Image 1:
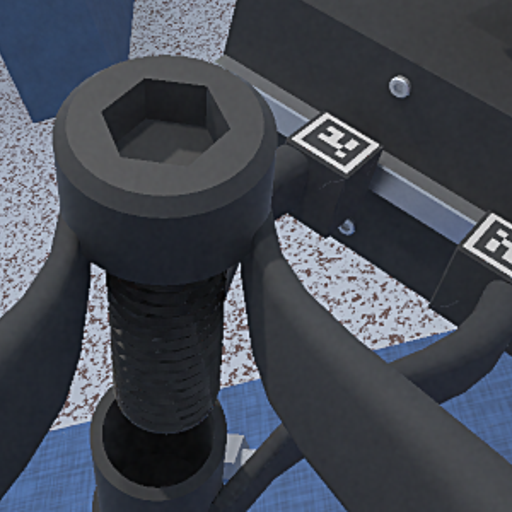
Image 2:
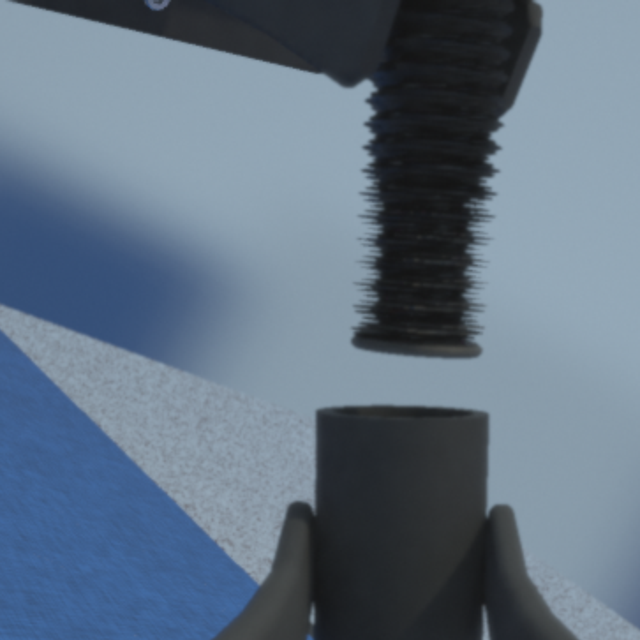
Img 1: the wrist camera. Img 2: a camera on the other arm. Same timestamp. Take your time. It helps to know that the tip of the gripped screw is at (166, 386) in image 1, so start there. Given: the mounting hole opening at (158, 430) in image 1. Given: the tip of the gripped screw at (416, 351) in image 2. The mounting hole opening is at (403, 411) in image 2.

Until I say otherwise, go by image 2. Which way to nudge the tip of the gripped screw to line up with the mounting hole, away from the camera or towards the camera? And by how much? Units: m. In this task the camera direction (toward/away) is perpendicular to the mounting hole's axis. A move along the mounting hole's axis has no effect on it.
Away, 0.0035 m

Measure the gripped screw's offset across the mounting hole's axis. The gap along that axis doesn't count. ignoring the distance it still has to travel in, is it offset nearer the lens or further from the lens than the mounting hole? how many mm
nearer the lens, 3.5 mm

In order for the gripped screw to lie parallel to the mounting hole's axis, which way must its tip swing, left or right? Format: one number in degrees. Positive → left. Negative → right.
-3.2

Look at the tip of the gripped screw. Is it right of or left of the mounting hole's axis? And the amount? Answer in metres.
Right, 0.0014 m

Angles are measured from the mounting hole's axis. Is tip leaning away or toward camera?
away

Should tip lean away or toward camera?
toward

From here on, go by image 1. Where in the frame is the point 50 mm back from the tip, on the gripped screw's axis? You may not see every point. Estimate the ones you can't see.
(165, 158)

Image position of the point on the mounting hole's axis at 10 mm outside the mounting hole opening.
(158, 402)

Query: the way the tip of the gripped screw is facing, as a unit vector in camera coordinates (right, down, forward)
[-0.03, 0.72, 0.70]

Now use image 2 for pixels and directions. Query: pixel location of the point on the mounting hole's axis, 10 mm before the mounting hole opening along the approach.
(404, 328)

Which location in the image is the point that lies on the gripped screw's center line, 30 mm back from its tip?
(436, 84)

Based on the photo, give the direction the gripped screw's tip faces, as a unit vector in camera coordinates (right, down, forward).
[-0.08, 0.99, 0.15]

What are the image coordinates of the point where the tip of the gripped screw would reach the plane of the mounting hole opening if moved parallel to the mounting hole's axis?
(415, 414)

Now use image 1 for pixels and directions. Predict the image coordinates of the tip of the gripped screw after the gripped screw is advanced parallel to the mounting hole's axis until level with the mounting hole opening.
(166, 408)
